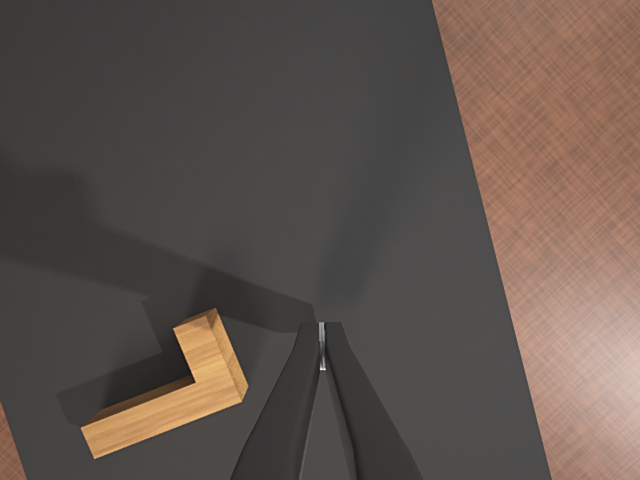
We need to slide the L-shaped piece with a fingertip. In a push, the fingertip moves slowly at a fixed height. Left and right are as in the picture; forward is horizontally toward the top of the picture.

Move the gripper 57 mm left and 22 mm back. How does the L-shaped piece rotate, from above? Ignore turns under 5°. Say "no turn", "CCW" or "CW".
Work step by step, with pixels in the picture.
The push goes from (321, 335) to (200, 382).
In the picture, it goes mostly left.
The center of mass is at (178, 389).
The push's line passes through the center of mass.
Pushing left, through the center of mass, slides it with almost no turn.
Answer: no turn
